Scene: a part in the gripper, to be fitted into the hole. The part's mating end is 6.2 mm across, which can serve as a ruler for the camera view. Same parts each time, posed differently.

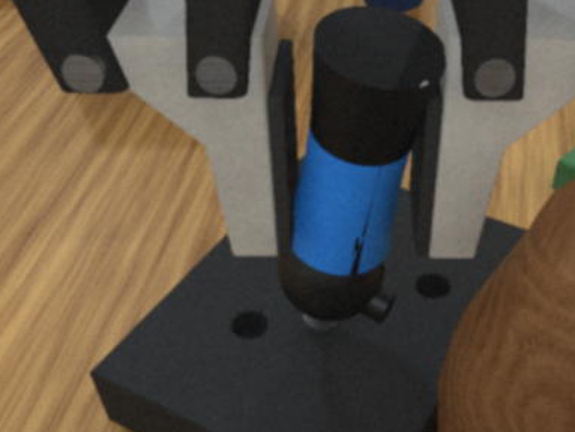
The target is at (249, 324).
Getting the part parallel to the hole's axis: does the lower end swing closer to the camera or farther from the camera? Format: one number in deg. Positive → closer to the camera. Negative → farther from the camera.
+7

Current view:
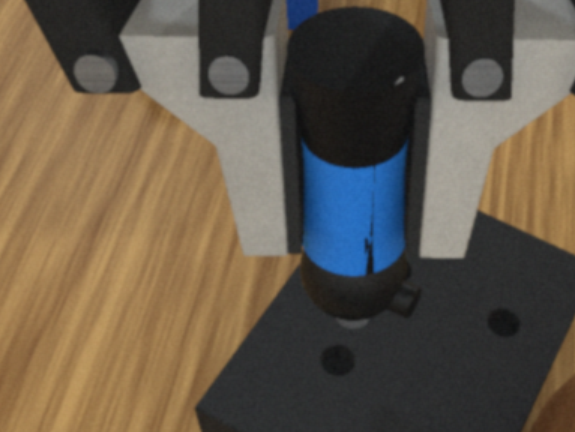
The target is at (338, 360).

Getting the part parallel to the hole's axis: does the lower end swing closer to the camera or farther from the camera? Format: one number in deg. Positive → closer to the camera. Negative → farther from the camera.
-4

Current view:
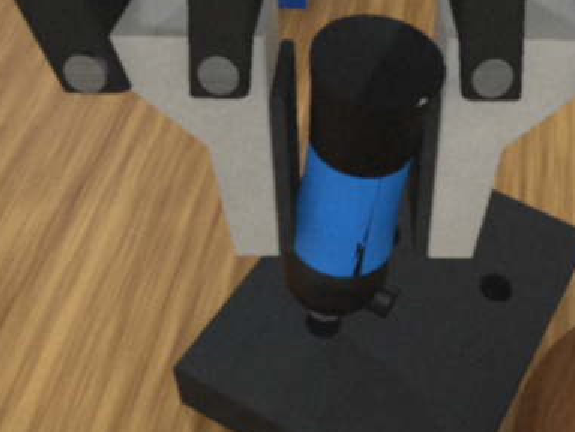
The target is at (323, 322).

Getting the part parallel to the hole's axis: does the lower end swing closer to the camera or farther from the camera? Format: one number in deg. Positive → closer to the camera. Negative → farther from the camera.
+1

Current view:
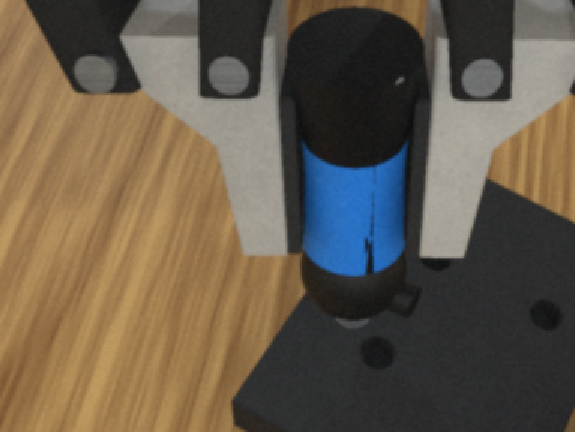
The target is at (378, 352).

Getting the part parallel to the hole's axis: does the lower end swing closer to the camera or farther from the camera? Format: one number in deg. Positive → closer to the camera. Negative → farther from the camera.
-7

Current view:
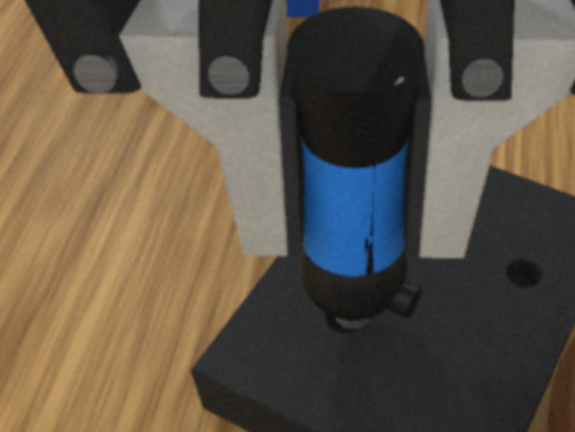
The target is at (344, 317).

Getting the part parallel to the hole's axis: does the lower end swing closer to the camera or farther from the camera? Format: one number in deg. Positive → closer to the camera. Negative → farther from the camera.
0
